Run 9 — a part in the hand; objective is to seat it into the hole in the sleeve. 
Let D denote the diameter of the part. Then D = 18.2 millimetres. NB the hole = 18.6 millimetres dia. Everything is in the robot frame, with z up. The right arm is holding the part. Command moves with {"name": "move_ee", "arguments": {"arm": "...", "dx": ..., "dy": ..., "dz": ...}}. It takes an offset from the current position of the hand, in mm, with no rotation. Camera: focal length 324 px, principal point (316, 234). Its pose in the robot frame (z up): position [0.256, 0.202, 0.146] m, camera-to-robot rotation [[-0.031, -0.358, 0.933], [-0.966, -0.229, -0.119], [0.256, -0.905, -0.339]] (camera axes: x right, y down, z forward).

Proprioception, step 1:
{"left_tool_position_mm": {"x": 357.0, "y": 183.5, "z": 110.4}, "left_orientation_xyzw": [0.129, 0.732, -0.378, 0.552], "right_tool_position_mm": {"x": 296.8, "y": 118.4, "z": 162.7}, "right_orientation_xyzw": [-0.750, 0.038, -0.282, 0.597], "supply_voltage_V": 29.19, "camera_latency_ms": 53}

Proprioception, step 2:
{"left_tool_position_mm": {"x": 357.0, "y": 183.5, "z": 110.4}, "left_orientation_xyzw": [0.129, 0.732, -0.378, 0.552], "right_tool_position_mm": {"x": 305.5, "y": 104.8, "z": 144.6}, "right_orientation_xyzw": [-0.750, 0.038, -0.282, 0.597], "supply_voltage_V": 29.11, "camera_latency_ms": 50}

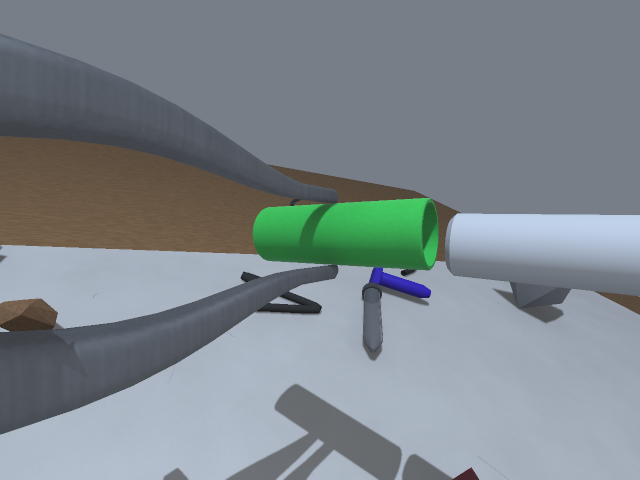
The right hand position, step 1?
{"x": 296.8, "y": 118.4, "z": 162.7}

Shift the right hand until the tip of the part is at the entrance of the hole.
{"name": "move_ee", "arguments": {"arm": "right", "dx": -0.3, "dy": 7.2, "dz": 1.6}}
